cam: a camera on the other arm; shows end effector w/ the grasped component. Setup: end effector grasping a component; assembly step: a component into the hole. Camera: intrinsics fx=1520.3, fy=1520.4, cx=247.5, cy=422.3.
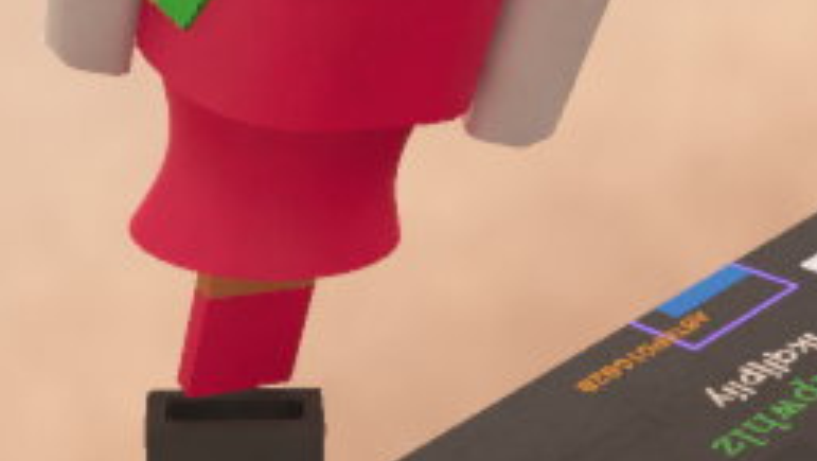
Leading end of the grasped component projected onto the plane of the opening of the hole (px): [234, 398]

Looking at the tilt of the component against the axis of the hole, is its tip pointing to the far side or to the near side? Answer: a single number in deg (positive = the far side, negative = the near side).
6
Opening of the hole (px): [234, 408]
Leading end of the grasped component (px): [233, 383]
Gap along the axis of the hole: 1.5 mm
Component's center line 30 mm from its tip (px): [308, 57]

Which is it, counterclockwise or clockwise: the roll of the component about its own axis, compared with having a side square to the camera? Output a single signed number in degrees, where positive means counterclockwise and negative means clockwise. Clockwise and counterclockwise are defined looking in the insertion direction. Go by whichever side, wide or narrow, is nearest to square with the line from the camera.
36

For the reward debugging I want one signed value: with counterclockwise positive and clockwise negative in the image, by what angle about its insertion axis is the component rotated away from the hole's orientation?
29°

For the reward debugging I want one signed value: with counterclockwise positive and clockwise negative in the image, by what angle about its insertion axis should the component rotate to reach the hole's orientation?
-29°

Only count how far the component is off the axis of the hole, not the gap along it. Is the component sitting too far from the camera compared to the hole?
Yes

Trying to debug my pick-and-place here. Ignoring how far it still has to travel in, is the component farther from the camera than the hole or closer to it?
Farther
